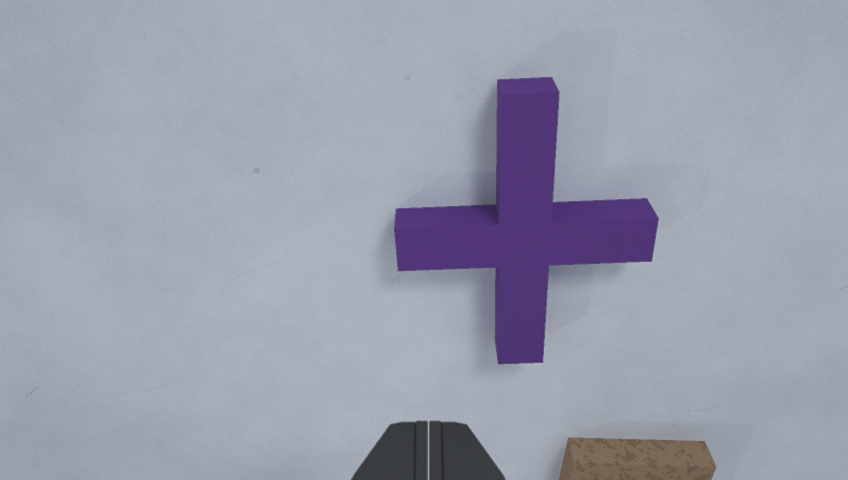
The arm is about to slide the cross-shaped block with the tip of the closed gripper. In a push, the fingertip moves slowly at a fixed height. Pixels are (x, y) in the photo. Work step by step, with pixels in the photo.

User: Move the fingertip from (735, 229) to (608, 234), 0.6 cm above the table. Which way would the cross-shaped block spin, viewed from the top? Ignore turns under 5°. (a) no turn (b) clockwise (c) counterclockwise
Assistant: Center of mass: (522, 234)
Looking along the push, its line passes 0.1 cm left of the center of mass.
That leaves almost no lever to turn it.
Answer: a
